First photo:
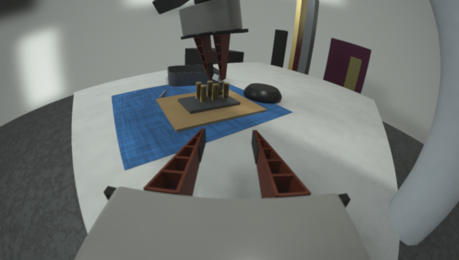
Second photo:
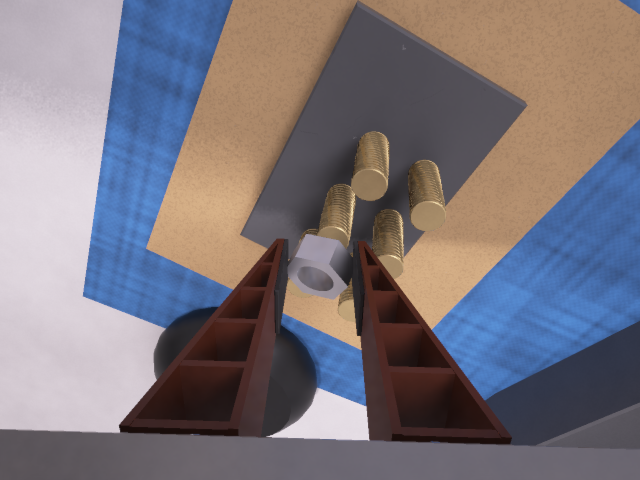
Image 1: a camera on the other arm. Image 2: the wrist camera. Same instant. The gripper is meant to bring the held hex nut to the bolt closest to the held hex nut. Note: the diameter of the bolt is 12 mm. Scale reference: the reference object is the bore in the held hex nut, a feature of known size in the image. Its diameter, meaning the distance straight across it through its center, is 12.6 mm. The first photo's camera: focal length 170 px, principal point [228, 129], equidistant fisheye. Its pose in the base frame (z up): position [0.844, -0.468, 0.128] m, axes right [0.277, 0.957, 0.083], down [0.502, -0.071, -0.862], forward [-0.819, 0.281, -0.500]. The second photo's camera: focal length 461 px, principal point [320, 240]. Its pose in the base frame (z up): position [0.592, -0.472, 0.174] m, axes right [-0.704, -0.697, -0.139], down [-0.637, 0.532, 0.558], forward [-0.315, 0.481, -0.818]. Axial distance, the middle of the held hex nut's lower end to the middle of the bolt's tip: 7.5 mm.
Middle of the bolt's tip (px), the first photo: [215, 84]
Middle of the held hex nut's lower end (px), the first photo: [216, 80]
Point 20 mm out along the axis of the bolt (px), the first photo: [216, 73]
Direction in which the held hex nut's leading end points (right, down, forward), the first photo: [-0.38, 0.86, 0.35]
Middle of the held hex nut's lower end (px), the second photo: [325, 255]
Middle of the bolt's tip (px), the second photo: [332, 240]
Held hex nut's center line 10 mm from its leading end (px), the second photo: [315, 278]
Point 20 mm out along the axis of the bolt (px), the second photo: [325, 276]
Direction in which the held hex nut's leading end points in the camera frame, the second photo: [0.33, -0.73, 0.60]
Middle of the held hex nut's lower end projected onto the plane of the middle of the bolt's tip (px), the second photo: [328, 242]
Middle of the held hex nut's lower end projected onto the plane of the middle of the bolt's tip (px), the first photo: [216, 84]
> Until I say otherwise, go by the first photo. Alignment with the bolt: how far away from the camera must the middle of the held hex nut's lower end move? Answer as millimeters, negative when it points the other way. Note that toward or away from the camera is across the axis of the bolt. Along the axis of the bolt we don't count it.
0
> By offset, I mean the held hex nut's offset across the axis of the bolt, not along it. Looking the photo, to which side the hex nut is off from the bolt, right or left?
Right
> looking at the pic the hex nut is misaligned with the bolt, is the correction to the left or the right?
to the left
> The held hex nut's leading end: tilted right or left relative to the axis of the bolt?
Left
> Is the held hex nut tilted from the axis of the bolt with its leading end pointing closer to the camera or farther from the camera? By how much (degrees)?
Closer, 6.9 degrees
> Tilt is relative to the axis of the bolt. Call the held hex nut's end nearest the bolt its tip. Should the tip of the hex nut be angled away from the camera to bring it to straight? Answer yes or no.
yes
